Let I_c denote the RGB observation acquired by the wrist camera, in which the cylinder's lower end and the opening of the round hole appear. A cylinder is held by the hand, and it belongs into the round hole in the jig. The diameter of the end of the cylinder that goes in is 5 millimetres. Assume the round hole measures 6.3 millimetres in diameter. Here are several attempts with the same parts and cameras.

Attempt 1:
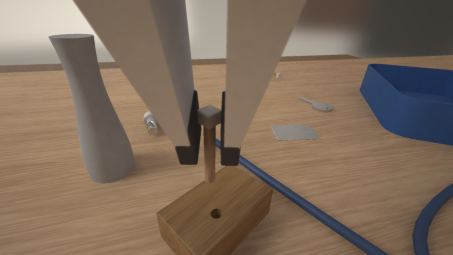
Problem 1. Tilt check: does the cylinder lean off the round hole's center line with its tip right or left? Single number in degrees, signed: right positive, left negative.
-1
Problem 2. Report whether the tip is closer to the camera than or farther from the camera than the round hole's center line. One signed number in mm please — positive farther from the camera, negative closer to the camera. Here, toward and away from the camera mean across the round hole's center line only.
-1.0
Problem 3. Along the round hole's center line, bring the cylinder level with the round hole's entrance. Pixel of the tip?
[210, 215]
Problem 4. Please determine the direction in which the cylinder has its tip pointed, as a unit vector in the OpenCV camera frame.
[-0.04, 0.85, 0.53]
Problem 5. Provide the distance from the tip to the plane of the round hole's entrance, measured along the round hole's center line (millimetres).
25.4 mm

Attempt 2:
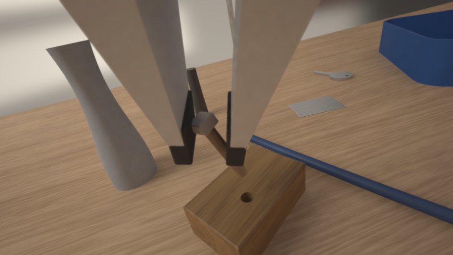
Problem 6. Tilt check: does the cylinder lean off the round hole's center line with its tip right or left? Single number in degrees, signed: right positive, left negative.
19
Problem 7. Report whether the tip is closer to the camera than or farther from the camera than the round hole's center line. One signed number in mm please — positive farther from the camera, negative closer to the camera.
3.9
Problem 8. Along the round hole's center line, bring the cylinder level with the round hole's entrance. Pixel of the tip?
[246, 191]
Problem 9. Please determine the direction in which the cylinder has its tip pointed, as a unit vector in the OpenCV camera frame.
[0.49, 0.68, 0.55]
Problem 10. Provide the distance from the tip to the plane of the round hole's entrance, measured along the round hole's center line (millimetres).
12.2 mm

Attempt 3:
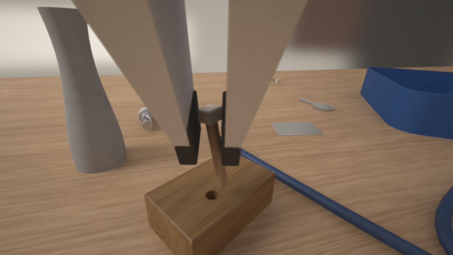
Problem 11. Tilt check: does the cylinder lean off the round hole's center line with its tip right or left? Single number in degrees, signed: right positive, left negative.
10
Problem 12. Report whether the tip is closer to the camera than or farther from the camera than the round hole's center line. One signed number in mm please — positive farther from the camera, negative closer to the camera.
-0.3
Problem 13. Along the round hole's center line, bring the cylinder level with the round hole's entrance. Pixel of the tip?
[222, 195]
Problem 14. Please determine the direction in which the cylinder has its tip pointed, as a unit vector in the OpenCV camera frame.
[0.14, 0.91, 0.39]
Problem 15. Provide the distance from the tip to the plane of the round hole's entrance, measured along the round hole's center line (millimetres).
7.3 mm

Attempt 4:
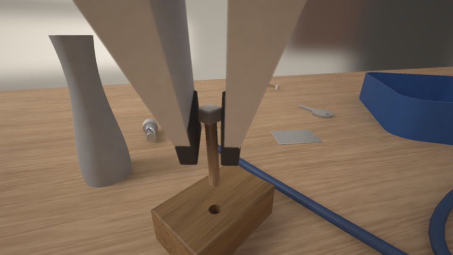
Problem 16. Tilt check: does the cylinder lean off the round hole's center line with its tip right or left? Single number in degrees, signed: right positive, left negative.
2
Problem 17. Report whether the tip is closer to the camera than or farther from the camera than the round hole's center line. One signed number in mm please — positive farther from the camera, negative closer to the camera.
-1.8
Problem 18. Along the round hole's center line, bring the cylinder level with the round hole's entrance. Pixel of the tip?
[215, 212]
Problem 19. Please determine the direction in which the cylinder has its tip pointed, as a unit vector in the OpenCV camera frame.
[0.03, 0.91, 0.41]
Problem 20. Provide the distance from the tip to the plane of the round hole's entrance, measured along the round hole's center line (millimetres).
17.7 mm

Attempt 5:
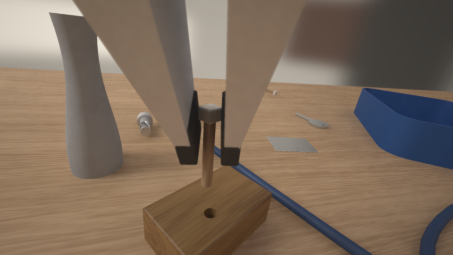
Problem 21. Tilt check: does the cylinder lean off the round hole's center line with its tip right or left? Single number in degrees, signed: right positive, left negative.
2
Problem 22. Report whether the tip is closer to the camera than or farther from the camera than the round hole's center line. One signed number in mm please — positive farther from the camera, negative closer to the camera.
1.2
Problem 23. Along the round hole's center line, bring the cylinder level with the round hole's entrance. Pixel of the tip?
[204, 210]
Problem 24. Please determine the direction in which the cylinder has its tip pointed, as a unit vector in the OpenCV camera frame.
[-0.08, 0.93, 0.36]
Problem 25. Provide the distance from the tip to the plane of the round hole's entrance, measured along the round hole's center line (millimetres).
15.9 mm

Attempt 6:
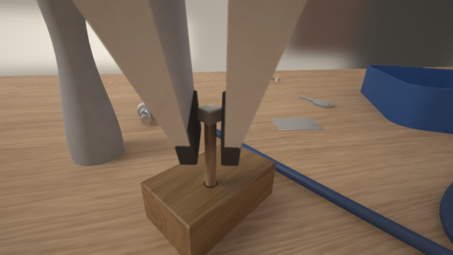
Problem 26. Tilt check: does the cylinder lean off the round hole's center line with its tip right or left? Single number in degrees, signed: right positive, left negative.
0
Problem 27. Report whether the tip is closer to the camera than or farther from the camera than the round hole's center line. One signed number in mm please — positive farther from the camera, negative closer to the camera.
0.0
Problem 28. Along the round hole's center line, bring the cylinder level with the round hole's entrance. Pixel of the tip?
[210, 183]
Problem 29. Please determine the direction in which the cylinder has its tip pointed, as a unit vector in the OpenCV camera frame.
[-0.03, 0.91, 0.41]
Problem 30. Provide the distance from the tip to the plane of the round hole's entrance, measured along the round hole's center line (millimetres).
0.2 mm

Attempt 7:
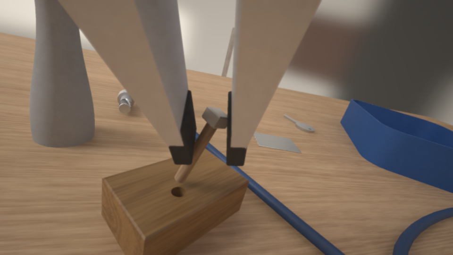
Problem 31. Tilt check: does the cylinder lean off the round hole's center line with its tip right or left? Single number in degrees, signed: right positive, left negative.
-17
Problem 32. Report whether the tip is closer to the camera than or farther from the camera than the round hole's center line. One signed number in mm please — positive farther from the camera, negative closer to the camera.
5.0
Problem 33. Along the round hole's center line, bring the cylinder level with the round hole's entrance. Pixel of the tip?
[178, 184]
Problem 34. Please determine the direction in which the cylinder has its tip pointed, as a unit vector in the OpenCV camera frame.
[-0.51, 0.80, 0.32]
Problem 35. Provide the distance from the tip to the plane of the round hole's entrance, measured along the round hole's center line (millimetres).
2.8 mm

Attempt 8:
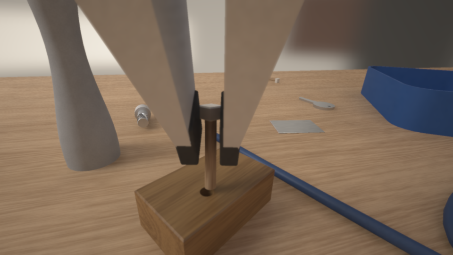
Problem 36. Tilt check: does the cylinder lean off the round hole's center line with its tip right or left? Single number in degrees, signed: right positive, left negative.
-1
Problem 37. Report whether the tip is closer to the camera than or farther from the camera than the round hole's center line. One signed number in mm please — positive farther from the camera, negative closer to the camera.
0.8
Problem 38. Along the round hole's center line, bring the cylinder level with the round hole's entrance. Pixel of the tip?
[210, 190]
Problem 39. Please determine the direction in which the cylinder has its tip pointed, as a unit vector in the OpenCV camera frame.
[-0.02, 0.97, 0.25]
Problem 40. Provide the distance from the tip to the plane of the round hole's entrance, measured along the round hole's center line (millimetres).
1.8 mm
